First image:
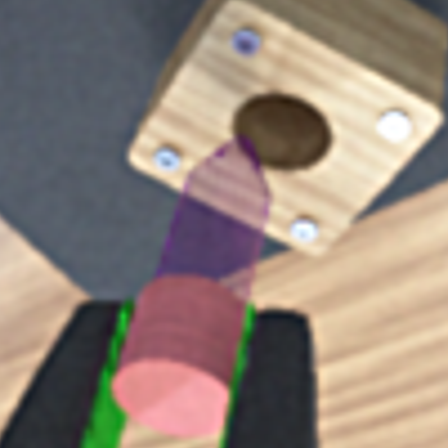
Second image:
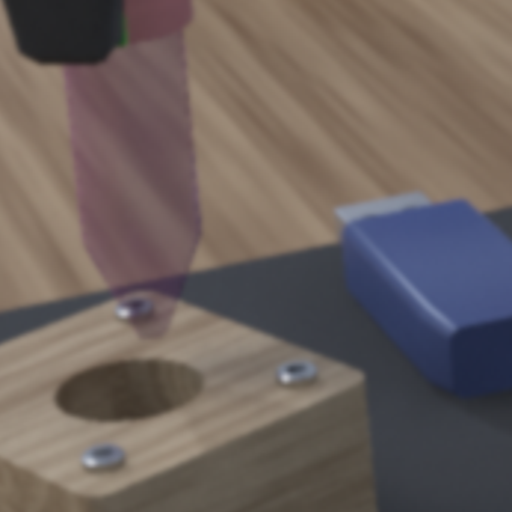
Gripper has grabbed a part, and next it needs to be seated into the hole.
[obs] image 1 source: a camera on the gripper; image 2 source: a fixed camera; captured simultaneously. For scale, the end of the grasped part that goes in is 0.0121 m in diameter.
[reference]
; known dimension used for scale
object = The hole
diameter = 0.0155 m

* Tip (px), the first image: (241, 142)
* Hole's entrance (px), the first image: (281, 133)
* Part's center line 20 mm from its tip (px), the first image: (215, 239)
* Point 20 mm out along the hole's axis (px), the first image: (257, 229)
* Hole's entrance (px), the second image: (129, 389)
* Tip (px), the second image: (152, 333)
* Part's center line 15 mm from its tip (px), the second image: (138, 197)
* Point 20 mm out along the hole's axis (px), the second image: (106, 205)
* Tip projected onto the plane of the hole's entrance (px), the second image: (156, 368)
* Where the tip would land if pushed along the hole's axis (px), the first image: (246, 125)
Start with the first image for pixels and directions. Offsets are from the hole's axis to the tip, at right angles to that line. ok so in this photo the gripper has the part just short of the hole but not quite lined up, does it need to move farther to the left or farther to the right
farther to the right
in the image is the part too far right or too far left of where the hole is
too far left
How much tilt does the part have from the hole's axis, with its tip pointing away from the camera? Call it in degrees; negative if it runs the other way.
+2
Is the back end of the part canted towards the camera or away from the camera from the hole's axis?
Towards
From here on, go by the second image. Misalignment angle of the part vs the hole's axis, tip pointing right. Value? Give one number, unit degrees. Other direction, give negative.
-1
